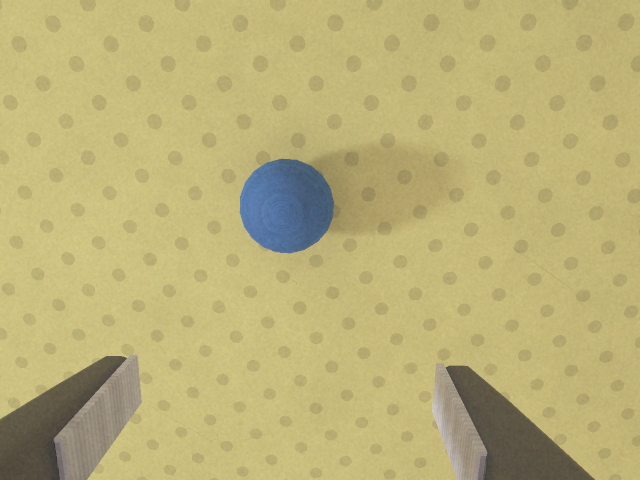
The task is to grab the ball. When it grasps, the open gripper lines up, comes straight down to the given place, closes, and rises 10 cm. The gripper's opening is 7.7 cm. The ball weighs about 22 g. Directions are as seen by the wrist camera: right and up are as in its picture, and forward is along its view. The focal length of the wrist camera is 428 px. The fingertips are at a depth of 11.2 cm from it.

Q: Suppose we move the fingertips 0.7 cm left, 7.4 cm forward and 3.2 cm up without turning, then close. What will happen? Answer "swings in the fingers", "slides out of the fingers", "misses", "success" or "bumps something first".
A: slides out of the fingers

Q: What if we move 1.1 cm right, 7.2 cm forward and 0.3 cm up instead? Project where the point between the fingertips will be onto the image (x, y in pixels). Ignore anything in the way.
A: (325, 320)

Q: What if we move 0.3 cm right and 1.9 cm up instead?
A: (296, 310)

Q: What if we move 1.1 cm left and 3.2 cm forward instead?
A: (261, 351)

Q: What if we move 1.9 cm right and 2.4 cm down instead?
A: (358, 472)

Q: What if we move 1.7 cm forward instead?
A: (290, 363)

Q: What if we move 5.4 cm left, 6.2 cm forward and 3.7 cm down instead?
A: (165, 422)
